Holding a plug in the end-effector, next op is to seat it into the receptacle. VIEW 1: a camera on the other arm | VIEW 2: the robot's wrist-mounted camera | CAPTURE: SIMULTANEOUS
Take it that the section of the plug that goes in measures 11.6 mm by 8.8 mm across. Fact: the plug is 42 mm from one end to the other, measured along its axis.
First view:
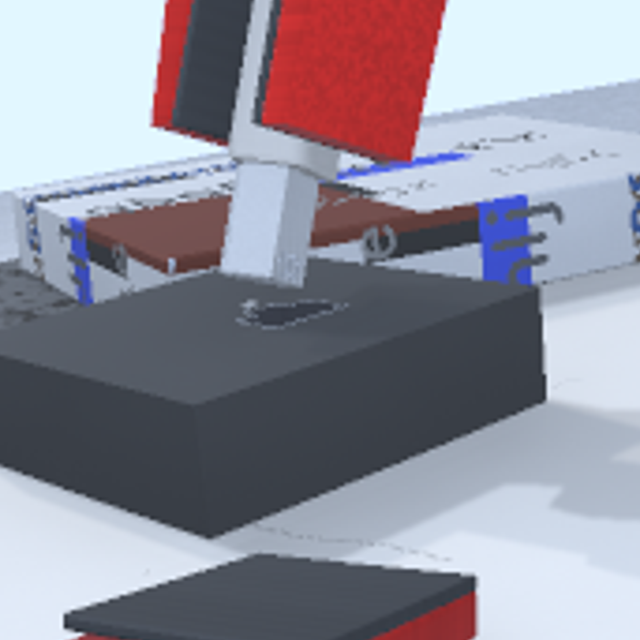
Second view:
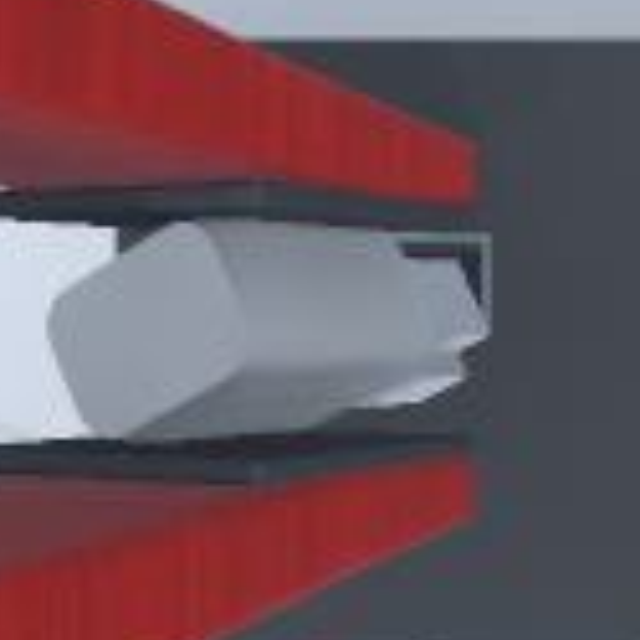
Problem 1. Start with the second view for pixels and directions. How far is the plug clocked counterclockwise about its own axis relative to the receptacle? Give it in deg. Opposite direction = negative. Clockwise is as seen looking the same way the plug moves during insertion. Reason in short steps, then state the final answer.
Across its tip, its midline runs from (397, 281) to (439, 377)
Matched to the receptacle, that would run from (418, 276) to (418, 382)
So it's rolled about 26° counterclockwise
So: 26
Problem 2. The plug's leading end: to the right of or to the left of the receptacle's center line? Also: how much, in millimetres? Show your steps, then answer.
Tip at (418, 329), receptacle at (412, 281)
Gap along the axis ≈ 4.2 mm
Pushed straight in, it lands at (420, 330)
Its miss has a component of 7.9 px right
Scale that way ≈ 11.66 px/mm
Offset = 7.9 / 11.66 = 0.7 mm
So: Right, 0.7 mm
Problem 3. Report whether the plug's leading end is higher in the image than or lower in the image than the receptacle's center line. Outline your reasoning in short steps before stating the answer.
Tip at (418, 329), receptacle at (412, 281)
Gap along the axis ≈ 4.2 mm
Pushed straight in, it lands at (420, 330)
Its miss has a component of 49.8 px toward the bottom of the picture
Scale that way ≈ 11.76 px/mm
Offset = 49.8 / 11.76 = 4.2 mm
So: Lower
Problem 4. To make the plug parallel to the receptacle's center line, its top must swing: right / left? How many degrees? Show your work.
Tip at (418, 329)
30 mm back along its center line: (239, 330)
If it were straight, that would be at (394, 313)
The difference has a component of 158.8 px left
At about 14.22 px/mm, that's 158.8 / 14.22 = 11.2 mm
Its top leans asin(11.2 / 30) = 22° that way, so its tip points right
So: Right, 22 degrees
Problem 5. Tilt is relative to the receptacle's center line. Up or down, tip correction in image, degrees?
Down 2°
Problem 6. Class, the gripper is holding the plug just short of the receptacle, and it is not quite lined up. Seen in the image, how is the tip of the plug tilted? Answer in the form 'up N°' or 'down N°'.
up 2°
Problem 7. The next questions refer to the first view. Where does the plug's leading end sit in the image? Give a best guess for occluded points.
(263, 280)
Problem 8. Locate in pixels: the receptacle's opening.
(292, 313)
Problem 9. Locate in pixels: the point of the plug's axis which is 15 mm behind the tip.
(282, 170)
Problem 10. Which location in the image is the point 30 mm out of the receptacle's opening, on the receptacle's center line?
(270, 88)
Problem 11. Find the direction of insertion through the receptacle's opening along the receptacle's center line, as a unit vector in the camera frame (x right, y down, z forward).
[0.09, 0.98, 0.19]
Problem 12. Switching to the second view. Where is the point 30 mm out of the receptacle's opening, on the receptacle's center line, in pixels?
(389, 256)
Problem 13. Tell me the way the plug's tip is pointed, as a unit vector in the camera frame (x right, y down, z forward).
[0.48, 0.00, 0.88]
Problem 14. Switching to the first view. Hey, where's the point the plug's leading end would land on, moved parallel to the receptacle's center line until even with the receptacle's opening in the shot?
(267, 311)
